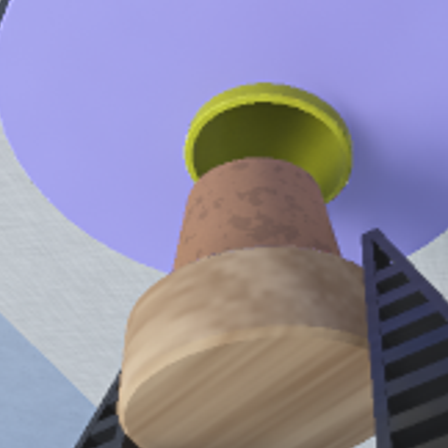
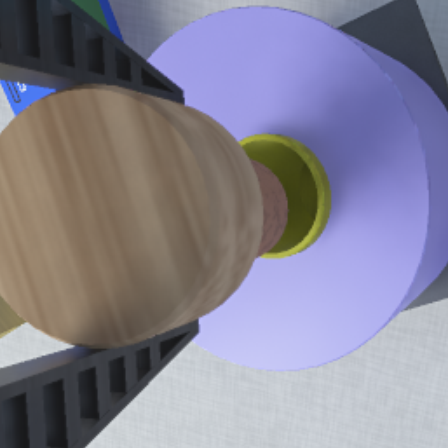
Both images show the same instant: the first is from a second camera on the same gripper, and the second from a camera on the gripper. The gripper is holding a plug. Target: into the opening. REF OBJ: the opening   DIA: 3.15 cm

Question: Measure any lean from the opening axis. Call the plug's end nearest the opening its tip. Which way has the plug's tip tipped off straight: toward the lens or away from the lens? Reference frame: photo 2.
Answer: Away from the lens, by 8°.
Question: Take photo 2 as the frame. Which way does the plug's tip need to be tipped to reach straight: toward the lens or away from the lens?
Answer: Toward the lens, by 8°.
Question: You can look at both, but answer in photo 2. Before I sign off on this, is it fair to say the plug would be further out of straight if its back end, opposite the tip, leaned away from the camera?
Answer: No
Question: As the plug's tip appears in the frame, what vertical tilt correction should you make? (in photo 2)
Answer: Tip tilted up
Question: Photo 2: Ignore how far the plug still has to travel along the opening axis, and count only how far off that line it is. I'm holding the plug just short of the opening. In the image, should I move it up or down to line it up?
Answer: up
